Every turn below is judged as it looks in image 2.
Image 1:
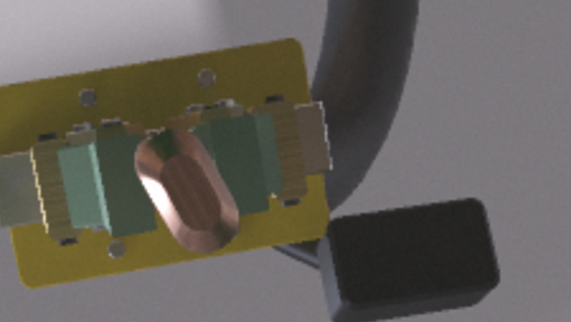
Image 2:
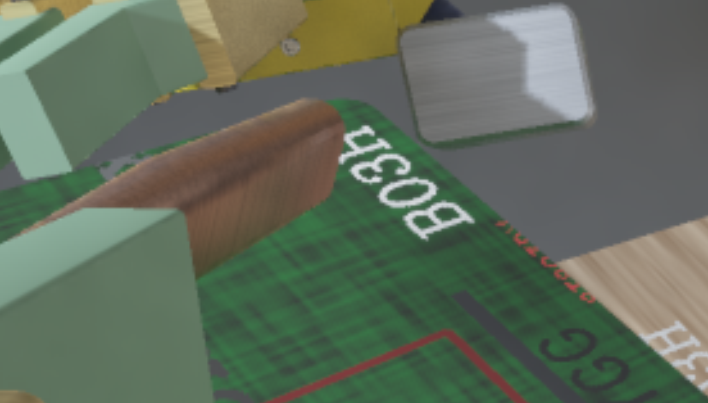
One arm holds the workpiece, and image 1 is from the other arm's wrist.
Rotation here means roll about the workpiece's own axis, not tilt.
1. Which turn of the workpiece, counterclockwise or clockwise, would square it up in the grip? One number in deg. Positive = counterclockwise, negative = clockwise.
19
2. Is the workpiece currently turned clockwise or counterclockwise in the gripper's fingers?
clockwise
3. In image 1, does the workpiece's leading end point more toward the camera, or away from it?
toward
